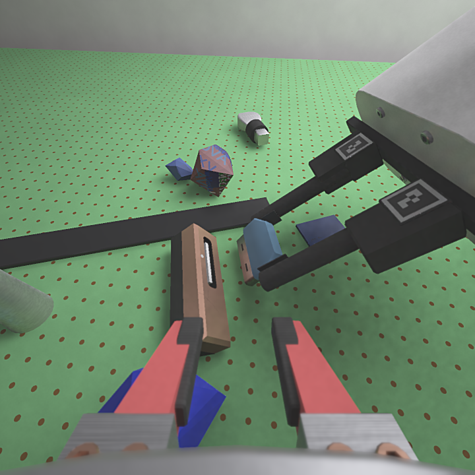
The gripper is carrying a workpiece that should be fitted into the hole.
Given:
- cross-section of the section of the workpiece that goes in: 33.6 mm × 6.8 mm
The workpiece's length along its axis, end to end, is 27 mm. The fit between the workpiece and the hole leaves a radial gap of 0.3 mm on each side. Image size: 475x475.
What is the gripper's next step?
Tilt the workpiece's back end 9.2° down in the image and 13.6° away from the camera, pivoting on its leading end. Move the workpiece 11 mm up in the image and 19 mm towards the camera. Then push it straight in.
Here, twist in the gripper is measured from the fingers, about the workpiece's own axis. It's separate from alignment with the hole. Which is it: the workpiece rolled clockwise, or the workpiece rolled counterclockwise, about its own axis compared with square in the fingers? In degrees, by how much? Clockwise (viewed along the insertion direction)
12.1° counterclockwise
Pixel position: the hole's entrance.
(209,260)
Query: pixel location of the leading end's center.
(244,261)
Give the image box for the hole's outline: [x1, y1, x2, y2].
[203, 236, 216, 288]
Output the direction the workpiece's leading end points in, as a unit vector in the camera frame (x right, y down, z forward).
[-0.60, 0.57, 0.56]
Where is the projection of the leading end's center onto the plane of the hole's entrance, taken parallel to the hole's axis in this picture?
(231,268)
